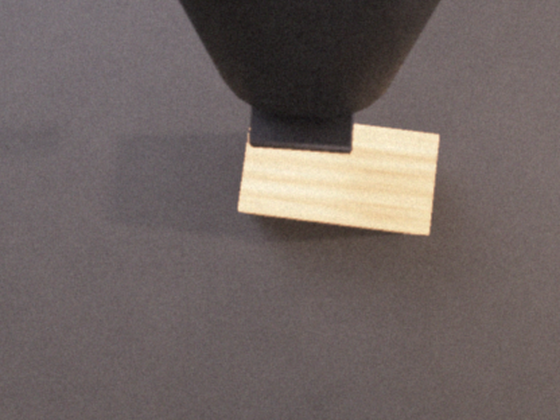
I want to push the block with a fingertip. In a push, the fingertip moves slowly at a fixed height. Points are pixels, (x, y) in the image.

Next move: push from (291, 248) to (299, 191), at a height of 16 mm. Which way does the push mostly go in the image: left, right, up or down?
up

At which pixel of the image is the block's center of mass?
(335, 178)

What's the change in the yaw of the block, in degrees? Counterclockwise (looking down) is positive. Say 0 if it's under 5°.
-26
